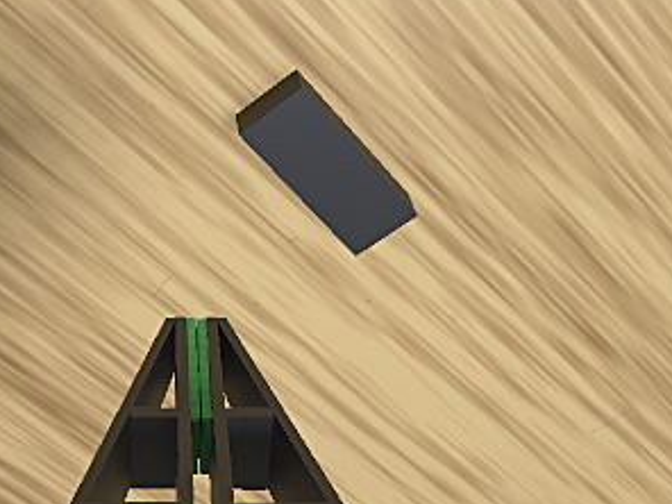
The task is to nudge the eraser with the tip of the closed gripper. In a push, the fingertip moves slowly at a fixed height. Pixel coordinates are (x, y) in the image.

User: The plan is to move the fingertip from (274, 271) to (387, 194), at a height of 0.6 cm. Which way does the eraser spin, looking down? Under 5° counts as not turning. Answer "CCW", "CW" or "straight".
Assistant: CCW
